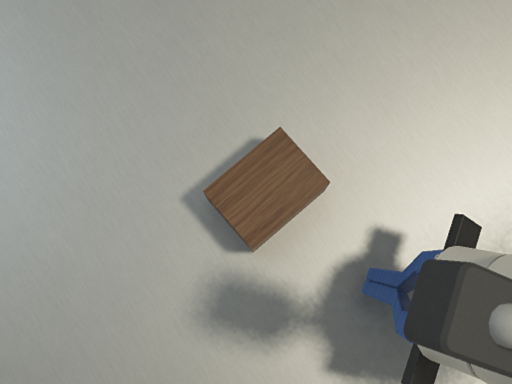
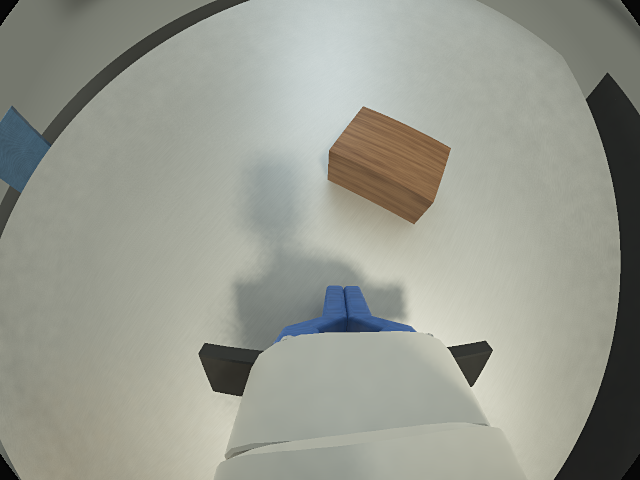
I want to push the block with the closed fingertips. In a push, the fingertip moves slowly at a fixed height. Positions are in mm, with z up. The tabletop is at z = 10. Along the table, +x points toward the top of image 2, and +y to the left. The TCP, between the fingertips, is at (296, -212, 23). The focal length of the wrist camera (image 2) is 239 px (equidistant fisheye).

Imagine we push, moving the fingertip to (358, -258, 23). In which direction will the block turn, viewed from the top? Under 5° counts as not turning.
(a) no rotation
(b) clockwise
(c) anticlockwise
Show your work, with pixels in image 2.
The push goes from (342, 297) to (418, 183).
In image 2, it goes mostly up.
The center of mass is at (389, 162).
The push's line passes right of the center of mass.
Pushing up, right of the center of mass, turns it counterclockwise.
Answer: c

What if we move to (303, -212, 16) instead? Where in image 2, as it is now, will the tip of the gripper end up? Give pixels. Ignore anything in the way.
(341, 283)

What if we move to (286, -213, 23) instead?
(345, 319)
